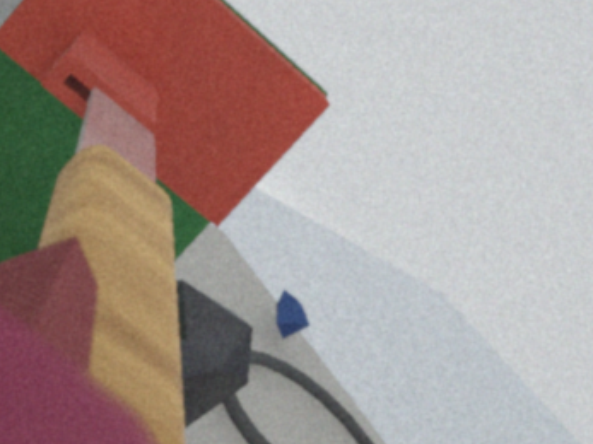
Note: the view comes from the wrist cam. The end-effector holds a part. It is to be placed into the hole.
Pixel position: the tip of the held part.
(123, 112)
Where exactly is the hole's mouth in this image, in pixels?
(98, 104)
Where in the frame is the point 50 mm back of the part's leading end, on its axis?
(116, 182)
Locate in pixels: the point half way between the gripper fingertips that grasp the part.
(96, 370)
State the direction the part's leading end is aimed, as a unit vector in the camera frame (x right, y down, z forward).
[-0.13, -0.31, 0.94]
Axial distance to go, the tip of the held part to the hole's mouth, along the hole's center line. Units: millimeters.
Unclear from nearly end-on: about 0 to 21 mm. A look from the side would settle it.
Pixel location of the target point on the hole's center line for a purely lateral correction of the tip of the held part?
(98, 105)
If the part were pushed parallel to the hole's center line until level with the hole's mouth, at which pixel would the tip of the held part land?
(123, 111)
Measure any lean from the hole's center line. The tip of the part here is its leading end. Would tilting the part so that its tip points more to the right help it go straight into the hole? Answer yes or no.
yes
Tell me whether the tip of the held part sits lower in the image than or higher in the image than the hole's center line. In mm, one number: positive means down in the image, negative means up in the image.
2
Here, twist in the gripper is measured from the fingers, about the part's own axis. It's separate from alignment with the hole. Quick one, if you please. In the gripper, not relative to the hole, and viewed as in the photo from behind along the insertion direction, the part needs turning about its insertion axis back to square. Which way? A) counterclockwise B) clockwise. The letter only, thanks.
B
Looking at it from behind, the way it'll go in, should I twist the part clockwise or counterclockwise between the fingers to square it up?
clockwise
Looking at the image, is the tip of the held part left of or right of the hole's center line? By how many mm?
right, 5 mm
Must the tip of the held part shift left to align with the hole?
yes
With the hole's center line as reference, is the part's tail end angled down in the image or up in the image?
down
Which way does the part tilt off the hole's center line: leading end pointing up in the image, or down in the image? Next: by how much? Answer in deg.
up, 2 degrees
